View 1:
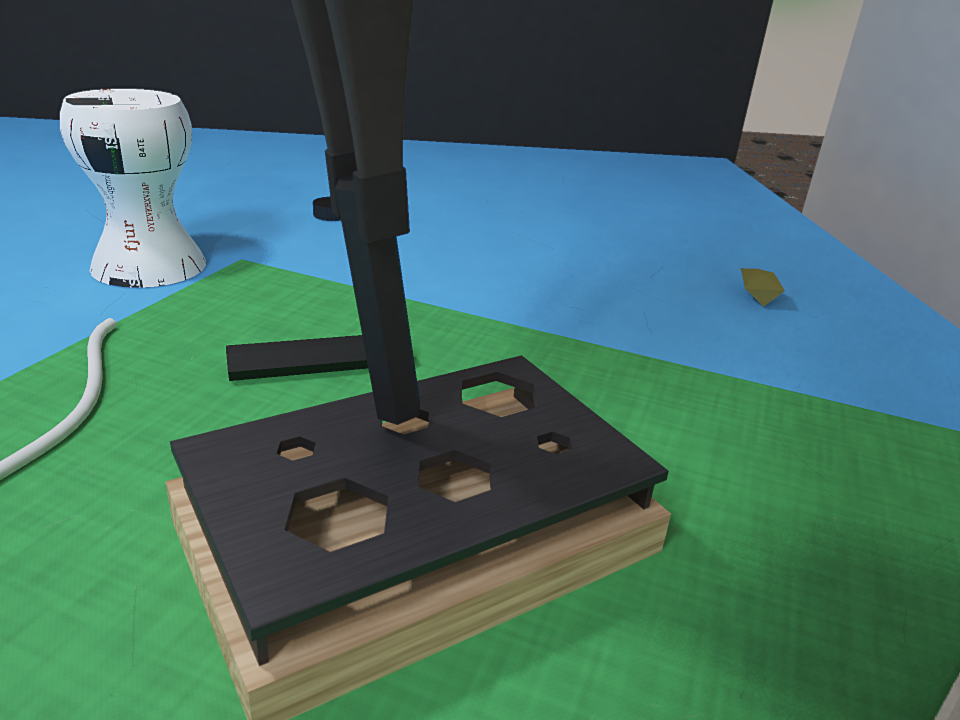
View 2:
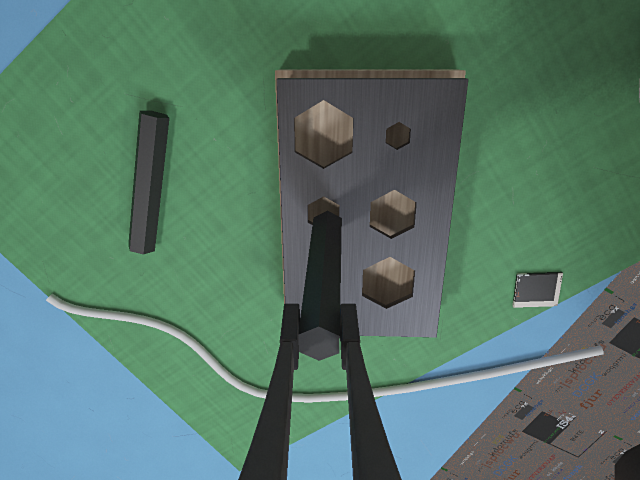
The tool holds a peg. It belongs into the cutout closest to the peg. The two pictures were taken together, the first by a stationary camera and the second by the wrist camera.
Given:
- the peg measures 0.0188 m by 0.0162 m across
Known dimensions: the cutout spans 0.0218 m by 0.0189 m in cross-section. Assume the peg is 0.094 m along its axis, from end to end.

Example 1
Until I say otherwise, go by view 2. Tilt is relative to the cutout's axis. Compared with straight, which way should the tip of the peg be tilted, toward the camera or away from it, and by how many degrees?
Away from the camera, 9.1°
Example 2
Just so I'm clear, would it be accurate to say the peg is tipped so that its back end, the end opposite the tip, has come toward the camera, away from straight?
No
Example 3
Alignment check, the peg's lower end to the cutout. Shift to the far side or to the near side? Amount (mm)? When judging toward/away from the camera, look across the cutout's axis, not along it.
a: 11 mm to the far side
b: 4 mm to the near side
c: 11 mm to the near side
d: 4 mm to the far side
b
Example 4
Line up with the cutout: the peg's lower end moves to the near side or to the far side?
Near side
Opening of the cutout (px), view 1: (405, 418)
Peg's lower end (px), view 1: (399, 410)
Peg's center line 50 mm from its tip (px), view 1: (381, 299)
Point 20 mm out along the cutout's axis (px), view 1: (406, 376)
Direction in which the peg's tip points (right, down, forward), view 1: [0.07, 0.83, 0.55]
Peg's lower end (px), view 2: (327, 224)
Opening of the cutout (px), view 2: (323, 214)
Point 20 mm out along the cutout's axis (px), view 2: (322, 226)
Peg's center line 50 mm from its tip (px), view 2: (323, 277)
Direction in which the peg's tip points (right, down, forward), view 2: [0.05, -0.53, 0.85]
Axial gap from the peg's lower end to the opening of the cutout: 7 mm
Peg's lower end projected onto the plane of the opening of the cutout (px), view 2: (327, 220)
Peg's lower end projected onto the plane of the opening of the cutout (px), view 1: (398, 424)
